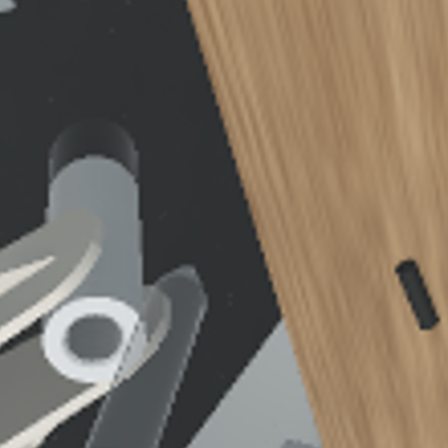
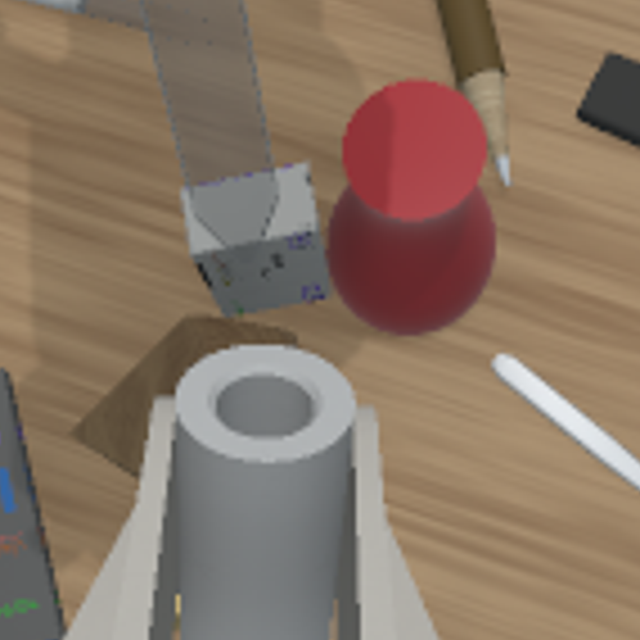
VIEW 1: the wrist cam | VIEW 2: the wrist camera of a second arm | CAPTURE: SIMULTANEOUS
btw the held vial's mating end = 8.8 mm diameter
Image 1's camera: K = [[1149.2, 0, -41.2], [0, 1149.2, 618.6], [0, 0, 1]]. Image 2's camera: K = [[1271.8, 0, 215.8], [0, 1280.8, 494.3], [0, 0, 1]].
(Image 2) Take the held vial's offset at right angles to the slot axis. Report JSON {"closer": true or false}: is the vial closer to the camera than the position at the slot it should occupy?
{"closer": false}
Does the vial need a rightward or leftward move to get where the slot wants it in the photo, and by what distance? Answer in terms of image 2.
Rightward, 2 mm
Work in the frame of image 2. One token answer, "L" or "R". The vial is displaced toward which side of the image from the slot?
L
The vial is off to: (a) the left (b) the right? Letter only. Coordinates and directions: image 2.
a
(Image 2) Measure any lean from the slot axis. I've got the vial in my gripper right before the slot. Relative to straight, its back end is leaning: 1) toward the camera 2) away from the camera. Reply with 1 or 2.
1
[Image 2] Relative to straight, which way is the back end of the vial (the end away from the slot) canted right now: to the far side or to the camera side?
Camera side
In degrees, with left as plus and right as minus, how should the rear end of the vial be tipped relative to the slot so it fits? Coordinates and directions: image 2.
-10°
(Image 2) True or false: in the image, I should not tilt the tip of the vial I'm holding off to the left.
False
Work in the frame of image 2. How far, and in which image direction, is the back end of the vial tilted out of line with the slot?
10° to the left
